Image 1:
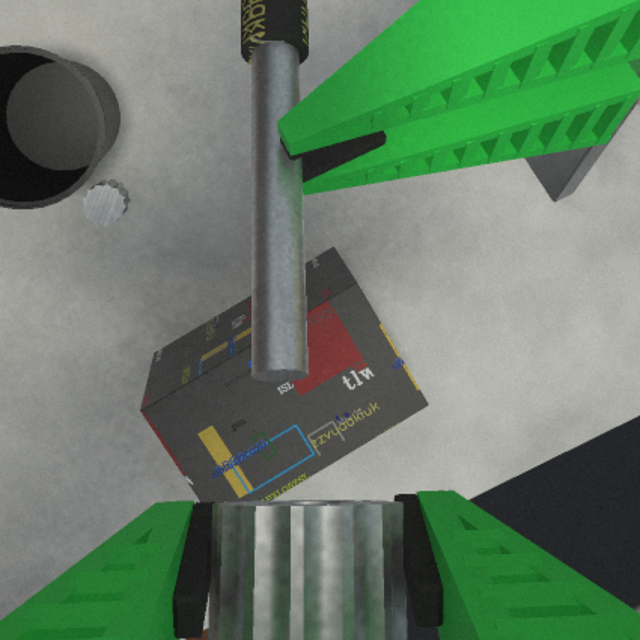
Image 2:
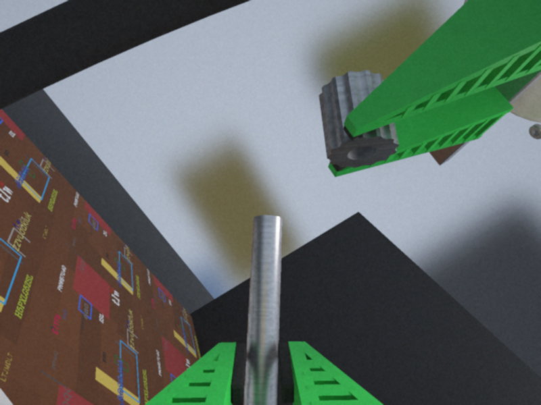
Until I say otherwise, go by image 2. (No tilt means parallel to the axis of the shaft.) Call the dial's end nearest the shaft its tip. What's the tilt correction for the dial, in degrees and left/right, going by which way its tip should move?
6° left
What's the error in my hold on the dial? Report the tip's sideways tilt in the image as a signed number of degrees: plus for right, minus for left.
6°
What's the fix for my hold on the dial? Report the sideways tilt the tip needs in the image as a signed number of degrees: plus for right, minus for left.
-6°
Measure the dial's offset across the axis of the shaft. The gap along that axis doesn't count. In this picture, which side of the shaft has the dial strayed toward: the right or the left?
It has strayed toward the right.
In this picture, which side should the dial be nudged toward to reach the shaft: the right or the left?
It should be nudged toward the left.
